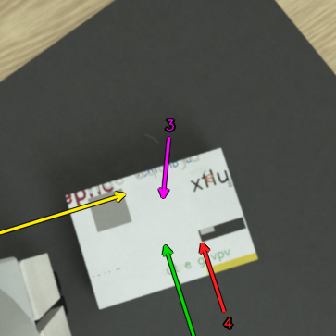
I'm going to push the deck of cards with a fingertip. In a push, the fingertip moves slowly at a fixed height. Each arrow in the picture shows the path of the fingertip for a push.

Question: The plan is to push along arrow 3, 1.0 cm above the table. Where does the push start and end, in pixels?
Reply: From (168, 138) to (163, 196)

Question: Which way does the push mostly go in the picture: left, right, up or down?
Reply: down

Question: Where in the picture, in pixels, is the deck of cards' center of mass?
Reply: (159, 227)

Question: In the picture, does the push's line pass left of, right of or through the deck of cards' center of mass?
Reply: Through it

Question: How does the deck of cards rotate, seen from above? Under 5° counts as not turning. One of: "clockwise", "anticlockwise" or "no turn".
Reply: no turn
